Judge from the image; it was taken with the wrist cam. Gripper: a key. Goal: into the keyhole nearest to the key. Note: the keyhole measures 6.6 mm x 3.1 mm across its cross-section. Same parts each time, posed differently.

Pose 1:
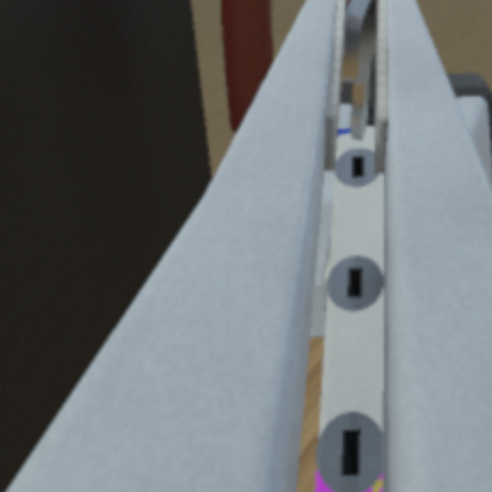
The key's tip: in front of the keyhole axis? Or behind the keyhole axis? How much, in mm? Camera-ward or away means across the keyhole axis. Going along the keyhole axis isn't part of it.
behind, 0.6 mm
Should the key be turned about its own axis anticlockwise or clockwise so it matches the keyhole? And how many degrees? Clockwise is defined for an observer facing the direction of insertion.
anticlockwise, 15.2°
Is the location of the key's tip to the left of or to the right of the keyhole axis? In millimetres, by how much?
right, 1.1 mm
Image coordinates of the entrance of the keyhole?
(357, 166)

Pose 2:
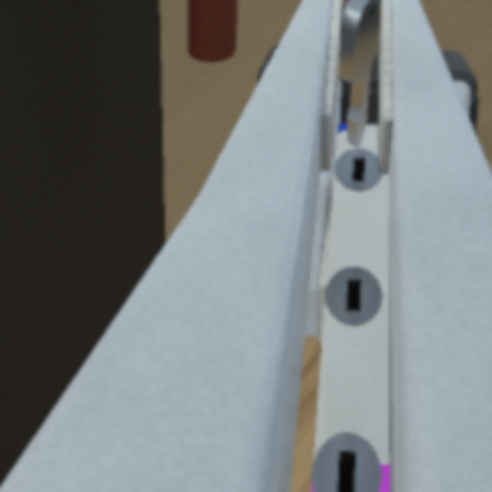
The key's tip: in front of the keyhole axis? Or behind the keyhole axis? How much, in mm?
behind, 1.0 mm
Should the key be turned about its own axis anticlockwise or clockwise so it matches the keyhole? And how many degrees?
anticlockwise, 20.6°
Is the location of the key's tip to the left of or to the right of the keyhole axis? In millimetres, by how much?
left, 1.3 mm
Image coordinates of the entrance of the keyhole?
(358, 169)

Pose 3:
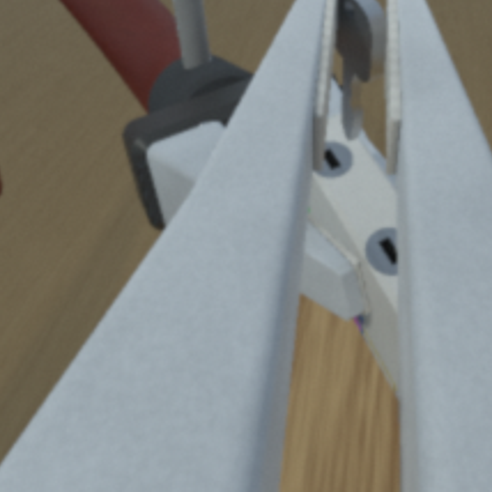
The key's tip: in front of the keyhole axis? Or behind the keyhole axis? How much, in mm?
in front, 8.5 mm
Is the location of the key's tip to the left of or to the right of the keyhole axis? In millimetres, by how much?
right, 5.2 mm
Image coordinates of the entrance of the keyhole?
(330, 159)

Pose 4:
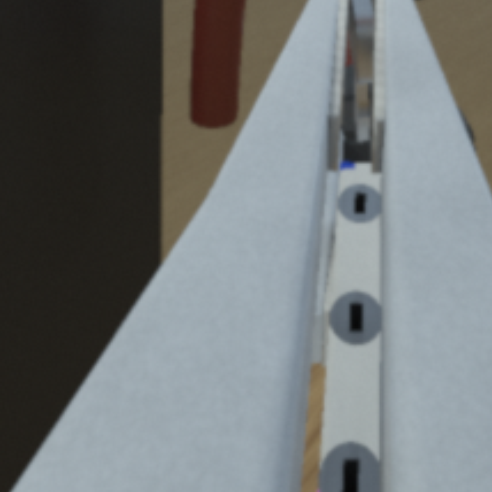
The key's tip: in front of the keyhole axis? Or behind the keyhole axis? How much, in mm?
in front, 1.3 mm
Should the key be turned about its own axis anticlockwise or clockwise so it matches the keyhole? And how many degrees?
clockwise, 9.6°
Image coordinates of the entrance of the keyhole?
(360, 203)
